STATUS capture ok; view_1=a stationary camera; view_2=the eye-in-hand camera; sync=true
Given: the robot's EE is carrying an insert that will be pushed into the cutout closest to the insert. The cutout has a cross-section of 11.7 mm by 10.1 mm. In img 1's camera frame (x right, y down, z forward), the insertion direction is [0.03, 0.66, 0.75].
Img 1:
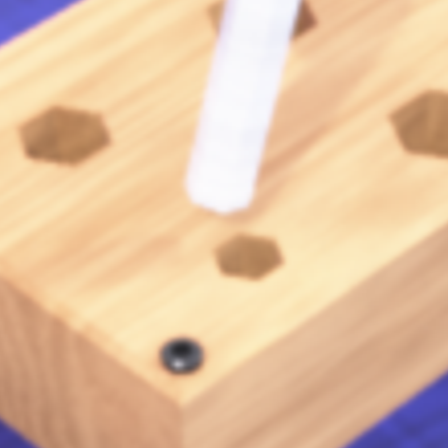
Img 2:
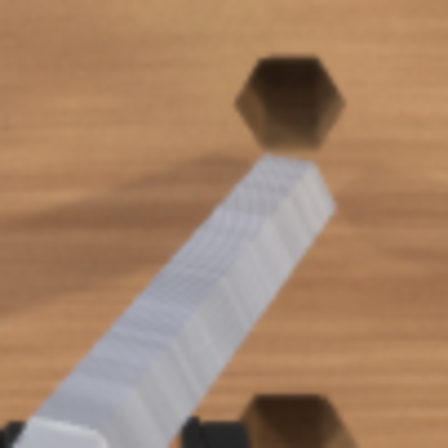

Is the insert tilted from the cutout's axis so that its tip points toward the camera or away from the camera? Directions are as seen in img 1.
toward
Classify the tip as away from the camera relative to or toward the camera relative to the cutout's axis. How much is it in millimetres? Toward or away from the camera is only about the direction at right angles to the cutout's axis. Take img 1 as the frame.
away, 5.2 mm
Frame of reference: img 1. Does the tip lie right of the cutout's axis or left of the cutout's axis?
left
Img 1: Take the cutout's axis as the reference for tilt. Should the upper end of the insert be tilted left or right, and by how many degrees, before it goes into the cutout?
Left, 13 degrees
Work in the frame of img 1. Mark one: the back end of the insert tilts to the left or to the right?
right
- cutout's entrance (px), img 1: (248, 256)
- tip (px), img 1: (216, 196)
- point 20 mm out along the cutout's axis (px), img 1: (247, 151)
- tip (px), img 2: (288, 197)
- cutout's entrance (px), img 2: (289, 104)
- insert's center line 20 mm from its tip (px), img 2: (219, 285)
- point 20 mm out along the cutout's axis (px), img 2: (289, 183)
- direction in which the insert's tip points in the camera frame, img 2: [0.43, -0.53, 0.73]
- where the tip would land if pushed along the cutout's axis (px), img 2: (289, 167)
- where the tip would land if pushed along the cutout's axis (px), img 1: (217, 235)
